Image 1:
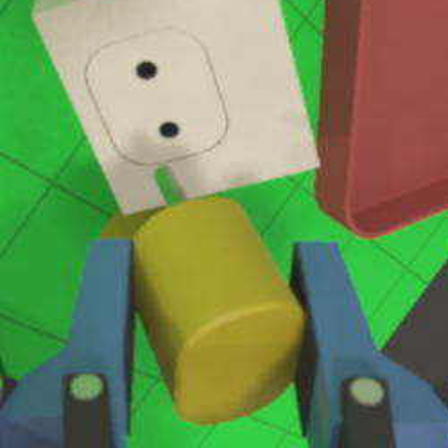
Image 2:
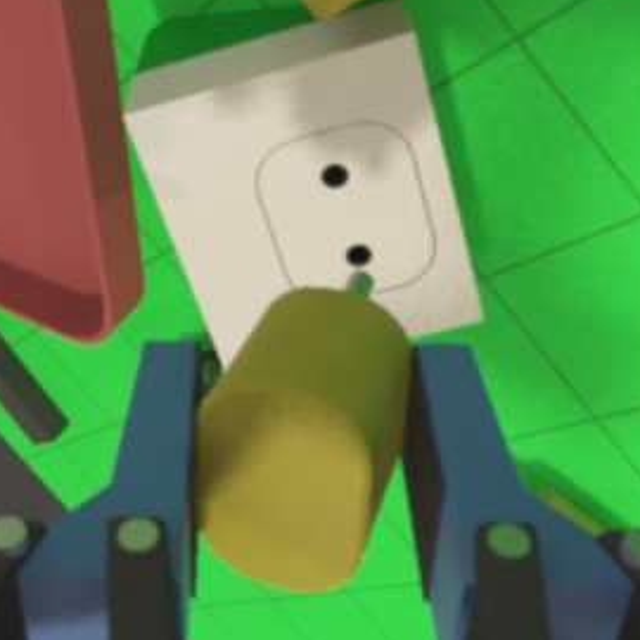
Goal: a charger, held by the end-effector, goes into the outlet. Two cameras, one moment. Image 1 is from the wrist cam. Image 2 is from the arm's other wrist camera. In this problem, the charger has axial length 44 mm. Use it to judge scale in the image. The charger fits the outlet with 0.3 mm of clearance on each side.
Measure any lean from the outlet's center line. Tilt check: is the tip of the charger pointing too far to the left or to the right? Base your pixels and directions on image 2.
right
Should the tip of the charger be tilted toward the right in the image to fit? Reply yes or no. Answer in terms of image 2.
no
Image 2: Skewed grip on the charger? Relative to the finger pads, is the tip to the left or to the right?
right
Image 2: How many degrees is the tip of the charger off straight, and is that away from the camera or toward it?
7.0°, away from the camera
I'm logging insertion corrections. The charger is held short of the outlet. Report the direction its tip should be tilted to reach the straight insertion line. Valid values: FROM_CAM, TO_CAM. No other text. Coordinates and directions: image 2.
TO_CAM
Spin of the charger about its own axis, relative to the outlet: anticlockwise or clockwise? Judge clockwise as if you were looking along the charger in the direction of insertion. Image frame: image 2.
clockwise
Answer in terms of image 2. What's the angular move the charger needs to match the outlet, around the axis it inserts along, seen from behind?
17.7 degrees counterclockwise
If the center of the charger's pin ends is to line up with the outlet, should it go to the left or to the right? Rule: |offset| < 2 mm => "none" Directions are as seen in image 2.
none
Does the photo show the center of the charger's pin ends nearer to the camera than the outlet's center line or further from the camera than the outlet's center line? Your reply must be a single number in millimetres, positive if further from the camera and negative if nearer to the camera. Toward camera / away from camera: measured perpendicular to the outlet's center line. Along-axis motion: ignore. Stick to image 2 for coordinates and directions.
-1
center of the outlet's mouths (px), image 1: (158, 101)
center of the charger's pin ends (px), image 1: (161, 204)
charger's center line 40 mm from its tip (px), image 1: (232, 351)
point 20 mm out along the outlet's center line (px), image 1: (158, 147)
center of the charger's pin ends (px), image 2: (358, 330)
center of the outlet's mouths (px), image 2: (347, 216)
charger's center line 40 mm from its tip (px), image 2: (285, 475)
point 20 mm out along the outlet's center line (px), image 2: (353, 270)
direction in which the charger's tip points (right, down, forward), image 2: [0.36, -0.42, 0.83]
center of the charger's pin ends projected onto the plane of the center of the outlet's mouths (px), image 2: (344, 213)
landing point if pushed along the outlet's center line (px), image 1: (160, 103)
